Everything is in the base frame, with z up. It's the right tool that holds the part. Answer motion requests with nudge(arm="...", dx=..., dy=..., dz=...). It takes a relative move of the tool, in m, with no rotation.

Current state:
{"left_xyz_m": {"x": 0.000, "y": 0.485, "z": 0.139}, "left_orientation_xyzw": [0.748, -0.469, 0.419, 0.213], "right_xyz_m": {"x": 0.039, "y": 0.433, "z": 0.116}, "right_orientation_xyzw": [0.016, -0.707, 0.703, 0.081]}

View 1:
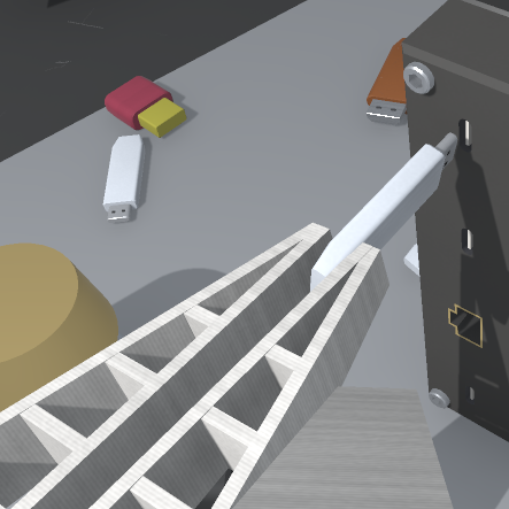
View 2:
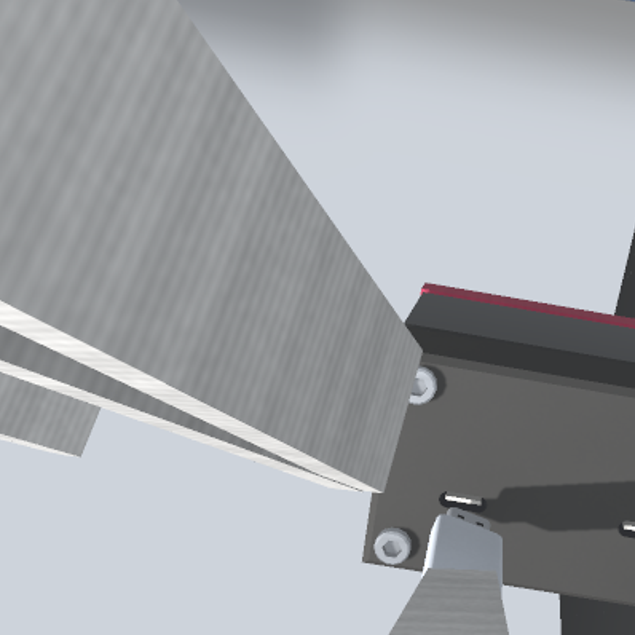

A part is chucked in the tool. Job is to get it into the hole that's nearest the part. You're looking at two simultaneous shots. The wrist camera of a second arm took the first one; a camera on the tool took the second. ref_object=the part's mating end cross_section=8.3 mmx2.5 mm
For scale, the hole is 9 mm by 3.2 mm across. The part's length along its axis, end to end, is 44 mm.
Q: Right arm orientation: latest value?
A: [0.016, -0.707, 0.703, 0.081]
